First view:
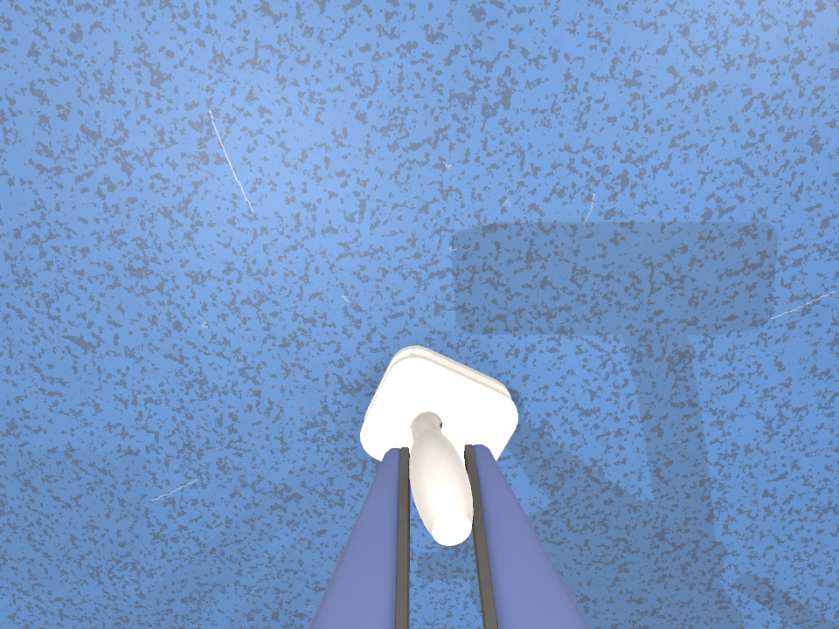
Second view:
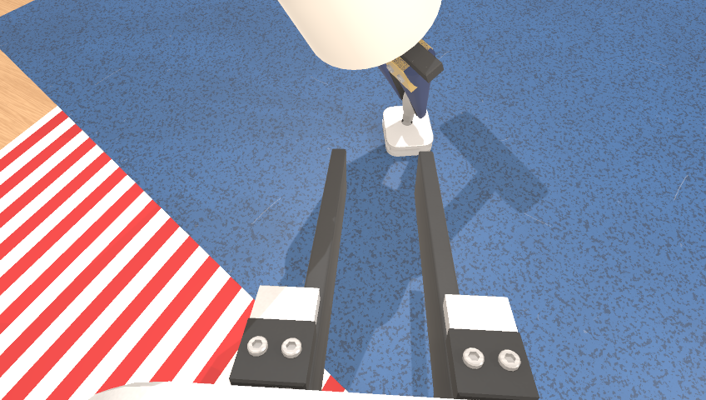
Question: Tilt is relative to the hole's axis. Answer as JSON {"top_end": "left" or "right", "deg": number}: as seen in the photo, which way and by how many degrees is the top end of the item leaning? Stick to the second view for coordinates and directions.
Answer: {"top_end": "right", "deg": 3}
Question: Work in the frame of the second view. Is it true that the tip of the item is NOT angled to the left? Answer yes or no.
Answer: no
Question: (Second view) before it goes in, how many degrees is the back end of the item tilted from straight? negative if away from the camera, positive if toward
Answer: +8°
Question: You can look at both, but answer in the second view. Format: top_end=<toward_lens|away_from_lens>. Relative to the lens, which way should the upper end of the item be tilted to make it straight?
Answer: top_end=away_from_lens
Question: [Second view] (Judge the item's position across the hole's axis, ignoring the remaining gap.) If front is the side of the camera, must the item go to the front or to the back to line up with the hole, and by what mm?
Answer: To the front, 1.2 mm.
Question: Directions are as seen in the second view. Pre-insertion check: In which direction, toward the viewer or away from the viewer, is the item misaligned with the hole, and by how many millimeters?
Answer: Away from the viewer, 1.2 mm
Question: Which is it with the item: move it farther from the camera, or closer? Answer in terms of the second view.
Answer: Move it closer to the camera, 1.2 mm.
